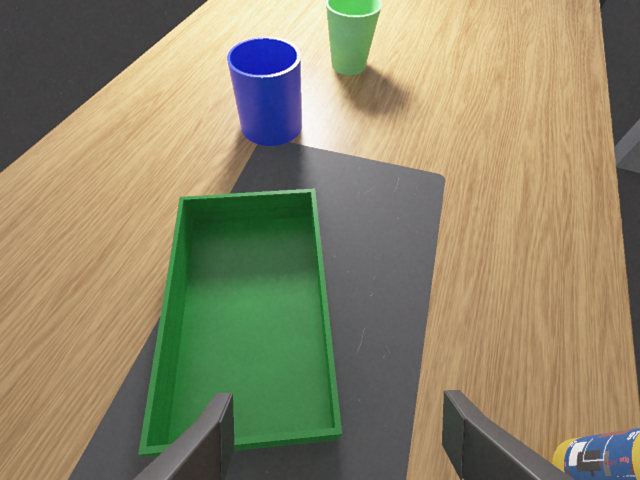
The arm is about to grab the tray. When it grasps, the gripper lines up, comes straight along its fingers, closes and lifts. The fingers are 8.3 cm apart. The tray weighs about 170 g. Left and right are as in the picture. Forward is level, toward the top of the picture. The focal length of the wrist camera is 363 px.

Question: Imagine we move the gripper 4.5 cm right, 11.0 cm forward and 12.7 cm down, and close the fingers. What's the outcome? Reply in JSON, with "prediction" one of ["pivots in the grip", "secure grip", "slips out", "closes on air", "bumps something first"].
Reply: {"prediction": "bumps something first"}

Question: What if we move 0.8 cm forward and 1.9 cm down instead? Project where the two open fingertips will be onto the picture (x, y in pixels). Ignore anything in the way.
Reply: (244, 405) and (426, 403)

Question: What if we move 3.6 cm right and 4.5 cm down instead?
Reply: (323, 433) and (487, 430)

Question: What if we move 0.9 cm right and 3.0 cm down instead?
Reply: (264, 429) and (442, 427)

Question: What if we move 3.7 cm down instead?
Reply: (247, 431) and (420, 428)
